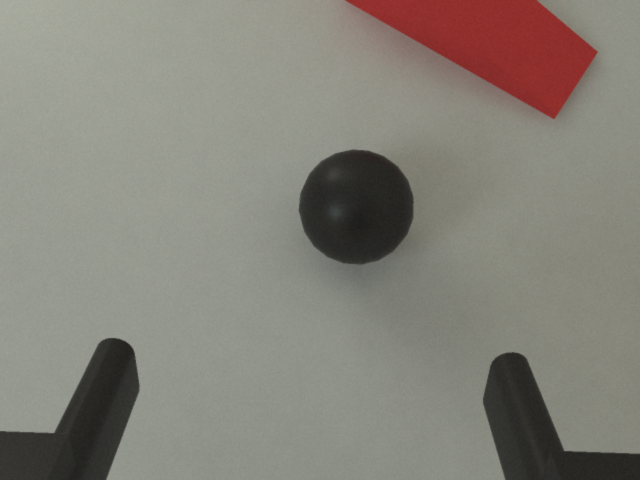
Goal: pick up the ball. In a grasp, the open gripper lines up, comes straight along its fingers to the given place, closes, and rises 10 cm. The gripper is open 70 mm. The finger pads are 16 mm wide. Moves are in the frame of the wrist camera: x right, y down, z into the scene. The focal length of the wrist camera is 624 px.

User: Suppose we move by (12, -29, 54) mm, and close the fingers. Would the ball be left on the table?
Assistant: Yes.
